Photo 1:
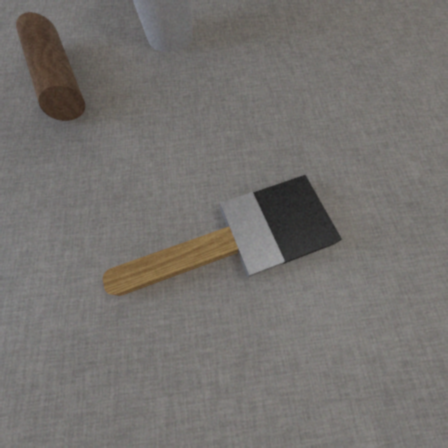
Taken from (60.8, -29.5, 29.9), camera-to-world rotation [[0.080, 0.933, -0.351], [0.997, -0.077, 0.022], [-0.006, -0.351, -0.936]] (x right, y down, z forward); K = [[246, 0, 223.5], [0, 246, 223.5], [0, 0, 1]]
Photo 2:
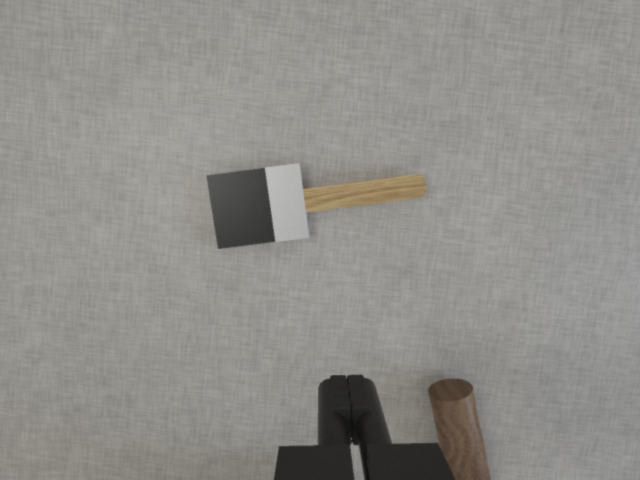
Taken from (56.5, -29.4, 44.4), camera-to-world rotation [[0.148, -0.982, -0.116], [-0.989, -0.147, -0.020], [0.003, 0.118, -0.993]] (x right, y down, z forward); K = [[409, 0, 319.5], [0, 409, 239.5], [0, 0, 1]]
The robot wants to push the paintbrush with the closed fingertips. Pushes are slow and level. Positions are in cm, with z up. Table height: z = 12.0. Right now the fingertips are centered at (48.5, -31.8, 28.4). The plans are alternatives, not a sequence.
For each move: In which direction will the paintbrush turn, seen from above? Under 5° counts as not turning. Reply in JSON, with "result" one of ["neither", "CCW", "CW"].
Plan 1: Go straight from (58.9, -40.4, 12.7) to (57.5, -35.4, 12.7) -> {"result": "neither"}
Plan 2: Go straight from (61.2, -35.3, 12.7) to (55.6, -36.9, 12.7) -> {"result": "CW"}
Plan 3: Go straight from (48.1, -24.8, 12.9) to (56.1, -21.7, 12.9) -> {"result": "CW"}
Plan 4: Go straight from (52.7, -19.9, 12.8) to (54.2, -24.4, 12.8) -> {"result": "neither"}
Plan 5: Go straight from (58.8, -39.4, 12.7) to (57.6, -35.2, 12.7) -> {"result": "neither"}
